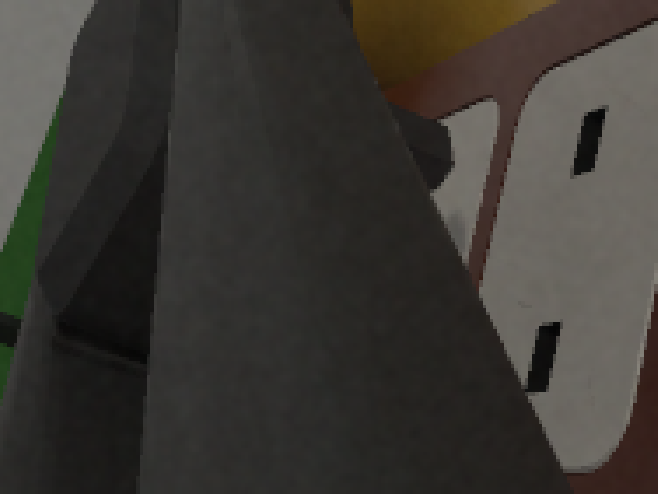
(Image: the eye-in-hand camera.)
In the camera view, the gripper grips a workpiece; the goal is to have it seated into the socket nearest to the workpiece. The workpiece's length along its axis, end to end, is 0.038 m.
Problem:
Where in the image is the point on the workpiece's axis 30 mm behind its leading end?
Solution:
[174, 111]
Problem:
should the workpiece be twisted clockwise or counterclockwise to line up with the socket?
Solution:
clockwise
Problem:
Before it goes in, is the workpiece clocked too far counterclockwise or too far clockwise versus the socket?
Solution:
counterclockwise
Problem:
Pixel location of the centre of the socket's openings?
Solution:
[566, 247]
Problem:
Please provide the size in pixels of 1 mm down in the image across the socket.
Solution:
10.4
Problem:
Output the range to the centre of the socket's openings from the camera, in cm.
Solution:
18.3 cm
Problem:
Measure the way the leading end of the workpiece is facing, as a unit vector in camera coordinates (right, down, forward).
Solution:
[0.90, 0.39, 0.18]
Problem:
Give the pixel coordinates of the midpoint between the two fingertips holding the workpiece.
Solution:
[179, 72]
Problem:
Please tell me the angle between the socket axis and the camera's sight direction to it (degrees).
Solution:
65 degrees
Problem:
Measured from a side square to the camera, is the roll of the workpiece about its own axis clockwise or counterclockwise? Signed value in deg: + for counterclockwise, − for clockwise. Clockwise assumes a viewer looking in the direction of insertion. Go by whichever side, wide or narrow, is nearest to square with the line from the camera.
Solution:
-33
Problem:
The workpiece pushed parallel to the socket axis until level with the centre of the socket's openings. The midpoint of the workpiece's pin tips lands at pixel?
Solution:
[545, 263]
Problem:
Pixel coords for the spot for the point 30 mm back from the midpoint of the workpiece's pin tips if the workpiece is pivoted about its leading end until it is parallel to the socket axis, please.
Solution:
[171, 121]
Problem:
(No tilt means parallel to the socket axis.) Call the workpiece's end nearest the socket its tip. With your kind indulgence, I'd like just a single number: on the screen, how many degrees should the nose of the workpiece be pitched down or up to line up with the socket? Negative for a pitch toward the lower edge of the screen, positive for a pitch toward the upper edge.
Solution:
+2°
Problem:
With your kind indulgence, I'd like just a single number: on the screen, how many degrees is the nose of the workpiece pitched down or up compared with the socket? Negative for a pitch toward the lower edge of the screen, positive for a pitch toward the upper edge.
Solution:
-2°
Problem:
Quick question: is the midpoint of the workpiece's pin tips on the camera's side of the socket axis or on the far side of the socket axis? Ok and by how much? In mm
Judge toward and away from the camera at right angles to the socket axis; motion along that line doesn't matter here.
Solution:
far side, 3.3 mm
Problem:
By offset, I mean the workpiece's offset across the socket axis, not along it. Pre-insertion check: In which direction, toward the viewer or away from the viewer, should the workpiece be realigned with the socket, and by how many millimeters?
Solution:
Toward the viewer, 3.3 mm
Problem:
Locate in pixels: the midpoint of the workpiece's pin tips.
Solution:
[454, 228]
